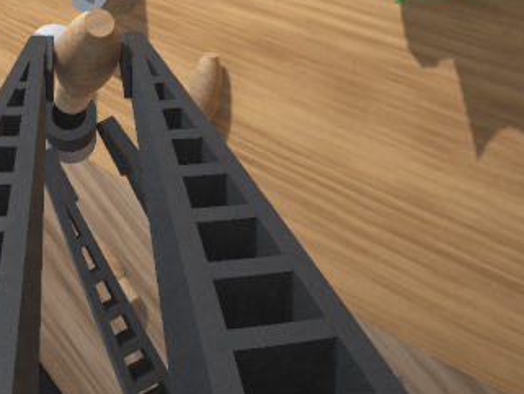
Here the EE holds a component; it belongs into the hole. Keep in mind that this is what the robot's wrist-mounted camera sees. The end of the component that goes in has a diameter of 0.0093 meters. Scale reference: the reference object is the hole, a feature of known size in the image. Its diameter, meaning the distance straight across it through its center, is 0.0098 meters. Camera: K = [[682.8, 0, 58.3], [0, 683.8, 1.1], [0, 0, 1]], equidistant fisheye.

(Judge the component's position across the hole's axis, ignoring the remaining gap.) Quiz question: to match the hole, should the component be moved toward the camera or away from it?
Away from it
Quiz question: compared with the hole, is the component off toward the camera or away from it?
Toward it
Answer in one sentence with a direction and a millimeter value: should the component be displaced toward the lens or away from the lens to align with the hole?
It should be displaced 1.1 mm away from the lens.
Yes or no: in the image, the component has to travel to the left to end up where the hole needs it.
Yes
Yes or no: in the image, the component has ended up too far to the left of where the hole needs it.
No
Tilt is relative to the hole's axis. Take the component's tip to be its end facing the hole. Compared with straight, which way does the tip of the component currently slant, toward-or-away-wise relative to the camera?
Away from the camera
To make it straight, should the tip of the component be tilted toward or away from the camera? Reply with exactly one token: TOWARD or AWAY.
TOWARD
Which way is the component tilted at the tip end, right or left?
Left
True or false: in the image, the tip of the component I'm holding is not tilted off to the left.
False
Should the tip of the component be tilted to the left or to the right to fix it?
The tip should be tilted to the right.
